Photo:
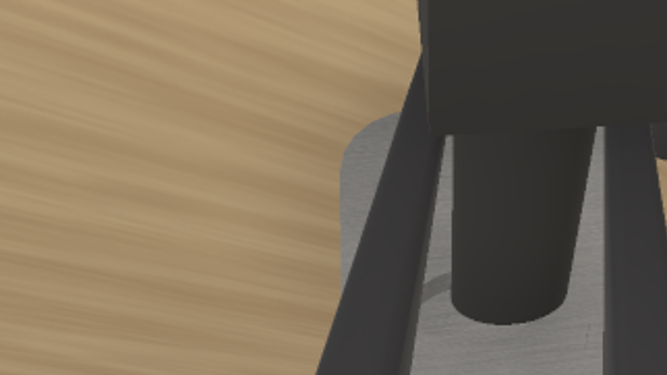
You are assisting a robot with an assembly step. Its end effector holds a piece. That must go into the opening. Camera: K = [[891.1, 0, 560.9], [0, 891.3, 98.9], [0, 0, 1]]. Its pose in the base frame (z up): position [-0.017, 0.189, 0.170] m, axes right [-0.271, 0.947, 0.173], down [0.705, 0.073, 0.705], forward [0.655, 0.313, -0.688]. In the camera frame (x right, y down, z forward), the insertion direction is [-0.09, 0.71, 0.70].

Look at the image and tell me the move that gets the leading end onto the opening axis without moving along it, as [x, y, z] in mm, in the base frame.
[1.4, -7.2, -0.5]

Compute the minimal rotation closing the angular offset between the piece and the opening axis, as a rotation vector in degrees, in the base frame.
[0, 0, 0]

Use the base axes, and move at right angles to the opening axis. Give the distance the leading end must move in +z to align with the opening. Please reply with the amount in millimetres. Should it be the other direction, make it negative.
-0.5

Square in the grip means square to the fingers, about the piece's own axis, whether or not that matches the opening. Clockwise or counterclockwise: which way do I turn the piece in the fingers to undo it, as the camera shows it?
clockwise

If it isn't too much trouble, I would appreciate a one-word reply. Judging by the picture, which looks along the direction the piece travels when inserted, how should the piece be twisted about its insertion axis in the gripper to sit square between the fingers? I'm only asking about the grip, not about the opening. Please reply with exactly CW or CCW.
CW

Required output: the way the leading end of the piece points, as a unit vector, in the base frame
[0.98, 0.18, 0.00]

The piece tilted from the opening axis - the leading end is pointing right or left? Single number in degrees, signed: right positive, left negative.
0

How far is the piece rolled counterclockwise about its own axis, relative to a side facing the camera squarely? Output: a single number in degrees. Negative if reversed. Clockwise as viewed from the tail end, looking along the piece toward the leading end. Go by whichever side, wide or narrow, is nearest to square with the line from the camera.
12

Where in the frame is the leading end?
(509, 293)

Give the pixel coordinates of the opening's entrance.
(475, 303)

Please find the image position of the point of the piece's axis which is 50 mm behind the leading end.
(524, 140)

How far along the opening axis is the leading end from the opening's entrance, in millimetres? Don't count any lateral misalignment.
3.5 mm

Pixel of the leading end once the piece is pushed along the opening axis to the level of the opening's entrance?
(508, 301)
